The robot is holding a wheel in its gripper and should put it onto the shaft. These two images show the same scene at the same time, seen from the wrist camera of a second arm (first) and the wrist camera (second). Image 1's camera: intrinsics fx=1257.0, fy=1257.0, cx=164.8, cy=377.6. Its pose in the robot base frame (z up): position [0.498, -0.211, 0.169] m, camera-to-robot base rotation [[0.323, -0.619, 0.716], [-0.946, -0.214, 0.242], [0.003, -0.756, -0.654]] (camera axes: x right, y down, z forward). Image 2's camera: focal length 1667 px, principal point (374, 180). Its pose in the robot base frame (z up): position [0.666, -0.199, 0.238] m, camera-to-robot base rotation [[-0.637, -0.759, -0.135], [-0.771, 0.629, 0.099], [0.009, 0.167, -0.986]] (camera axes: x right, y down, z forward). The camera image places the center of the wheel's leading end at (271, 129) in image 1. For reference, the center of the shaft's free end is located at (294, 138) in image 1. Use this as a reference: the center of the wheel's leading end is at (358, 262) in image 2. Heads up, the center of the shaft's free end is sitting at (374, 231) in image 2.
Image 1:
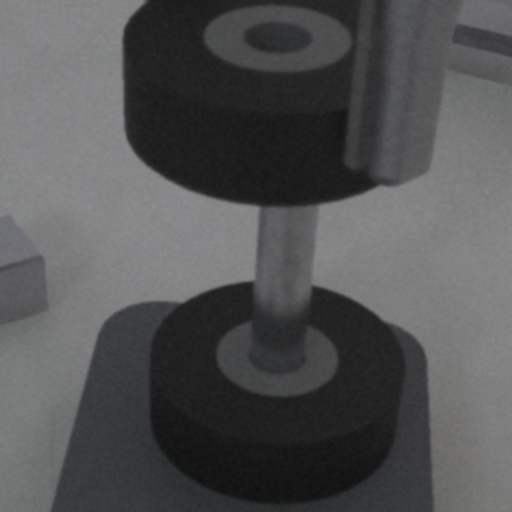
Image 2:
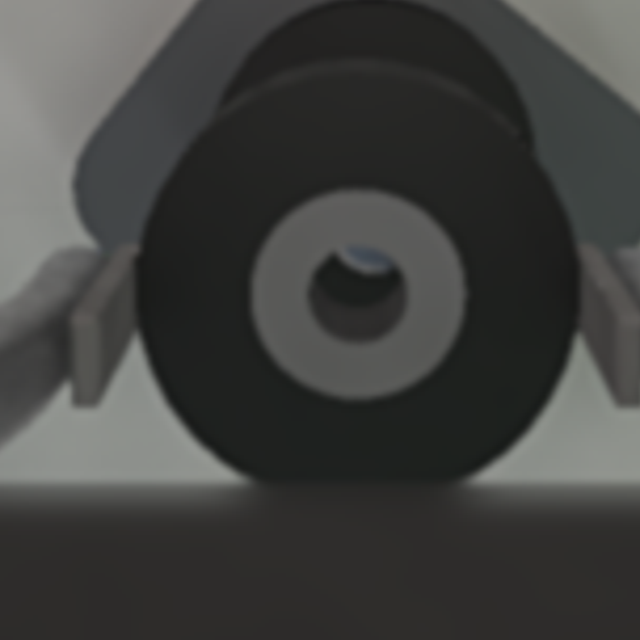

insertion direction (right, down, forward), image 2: [-0.01, -0.17, 0.99]
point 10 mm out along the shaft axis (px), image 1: (300, 68)
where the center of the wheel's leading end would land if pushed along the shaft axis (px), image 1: (270, 139)
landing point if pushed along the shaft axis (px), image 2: (358, 259)
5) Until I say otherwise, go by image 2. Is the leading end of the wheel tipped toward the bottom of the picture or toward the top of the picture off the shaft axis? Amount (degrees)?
0.0 deg
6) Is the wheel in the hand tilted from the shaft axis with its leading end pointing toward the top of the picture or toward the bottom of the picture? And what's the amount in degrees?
0.0 deg
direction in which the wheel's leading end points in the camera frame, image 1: [0.00, 0.76, 0.65]
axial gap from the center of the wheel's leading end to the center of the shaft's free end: 1 mm
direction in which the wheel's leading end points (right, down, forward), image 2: [-0.01, -0.17, 0.99]
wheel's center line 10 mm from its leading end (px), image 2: (358, 287)
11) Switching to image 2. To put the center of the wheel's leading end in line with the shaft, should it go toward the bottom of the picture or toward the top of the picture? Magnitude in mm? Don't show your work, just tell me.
up, 3 mm
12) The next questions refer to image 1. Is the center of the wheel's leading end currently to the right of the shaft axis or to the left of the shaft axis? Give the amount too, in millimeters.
left, 3 mm
